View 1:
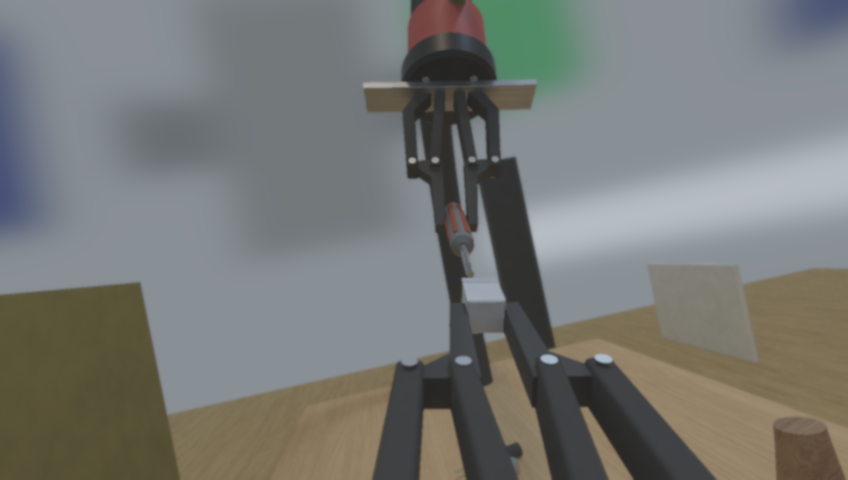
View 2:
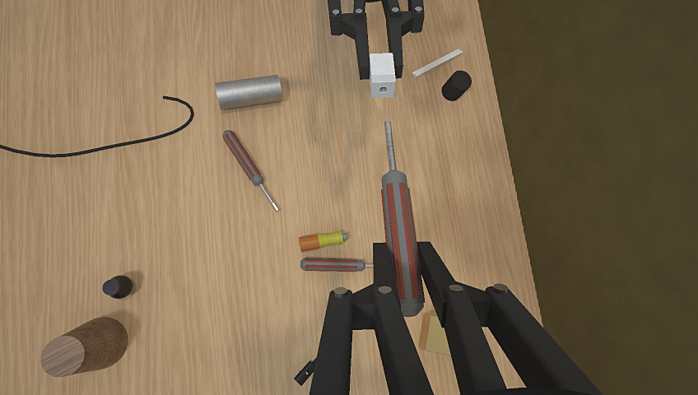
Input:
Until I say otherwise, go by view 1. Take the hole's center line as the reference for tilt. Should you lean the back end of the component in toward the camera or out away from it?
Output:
away
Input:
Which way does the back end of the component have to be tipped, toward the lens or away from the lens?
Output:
Away from the lens
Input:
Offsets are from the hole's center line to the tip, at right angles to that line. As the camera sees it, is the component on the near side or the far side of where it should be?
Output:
the far side
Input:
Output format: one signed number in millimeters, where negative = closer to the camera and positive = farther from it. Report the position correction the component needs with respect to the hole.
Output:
-0.7
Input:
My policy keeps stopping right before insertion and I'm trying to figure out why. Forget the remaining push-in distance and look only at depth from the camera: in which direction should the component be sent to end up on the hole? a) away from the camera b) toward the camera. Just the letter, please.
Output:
b
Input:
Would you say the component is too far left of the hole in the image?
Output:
Yes
